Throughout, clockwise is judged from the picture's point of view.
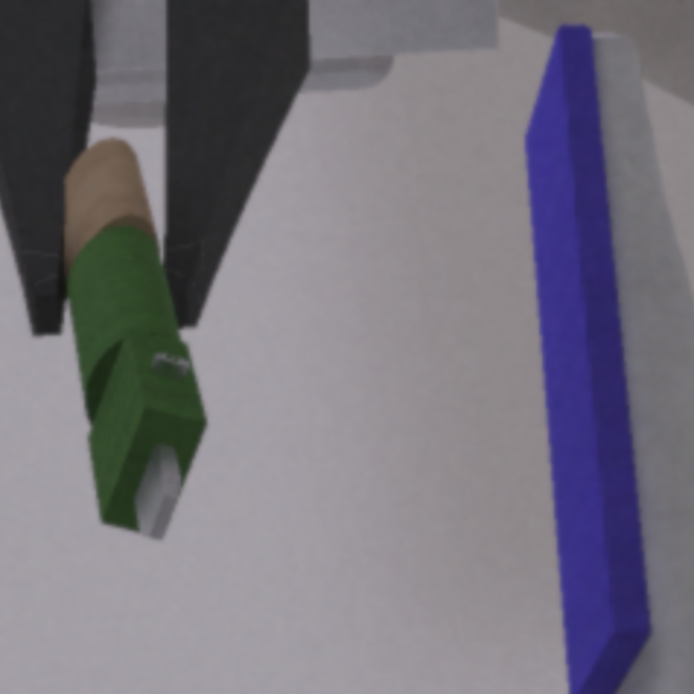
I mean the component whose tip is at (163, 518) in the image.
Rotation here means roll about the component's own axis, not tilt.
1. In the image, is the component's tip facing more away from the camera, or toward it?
Toward
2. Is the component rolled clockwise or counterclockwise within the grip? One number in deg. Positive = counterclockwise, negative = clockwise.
-23
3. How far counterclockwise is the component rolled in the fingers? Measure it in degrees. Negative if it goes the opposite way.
-23
